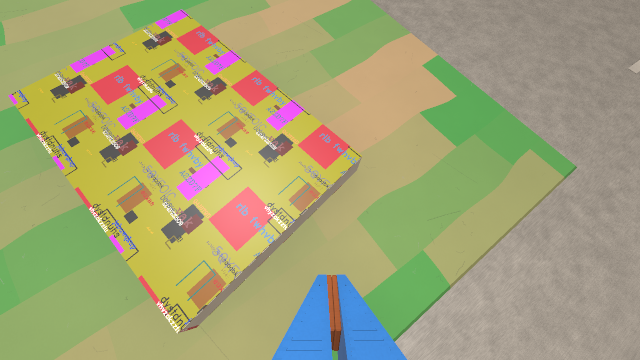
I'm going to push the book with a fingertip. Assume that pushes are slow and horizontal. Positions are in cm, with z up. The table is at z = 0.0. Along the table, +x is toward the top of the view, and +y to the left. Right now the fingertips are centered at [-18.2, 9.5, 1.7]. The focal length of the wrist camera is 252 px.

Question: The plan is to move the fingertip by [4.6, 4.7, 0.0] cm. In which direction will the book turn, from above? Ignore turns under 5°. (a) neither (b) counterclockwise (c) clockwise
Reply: a
